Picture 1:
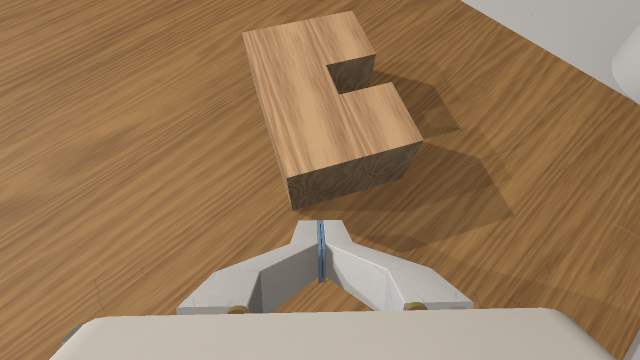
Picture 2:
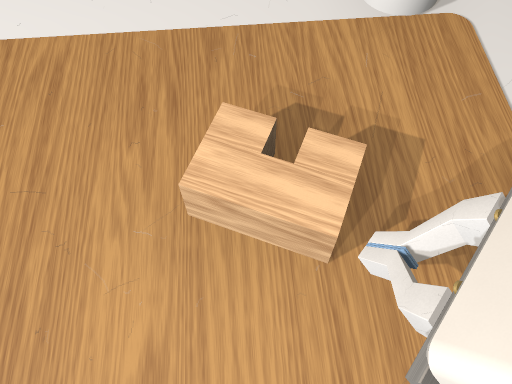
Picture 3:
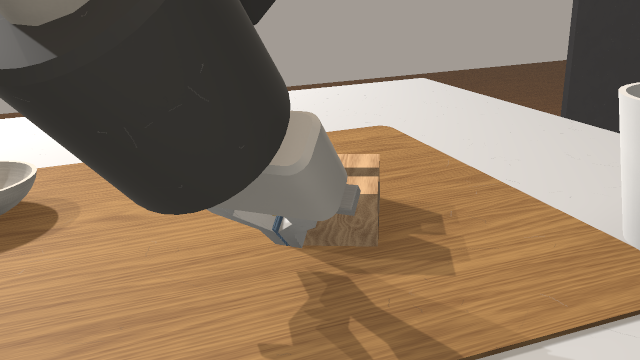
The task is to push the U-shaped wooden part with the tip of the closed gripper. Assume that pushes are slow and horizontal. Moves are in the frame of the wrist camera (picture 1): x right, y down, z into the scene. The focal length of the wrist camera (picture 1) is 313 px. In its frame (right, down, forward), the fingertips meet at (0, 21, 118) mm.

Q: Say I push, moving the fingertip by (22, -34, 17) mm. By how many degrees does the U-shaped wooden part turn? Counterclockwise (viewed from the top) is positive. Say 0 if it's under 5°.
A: 18

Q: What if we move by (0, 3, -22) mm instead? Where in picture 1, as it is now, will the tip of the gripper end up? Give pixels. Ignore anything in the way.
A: (320, 256)
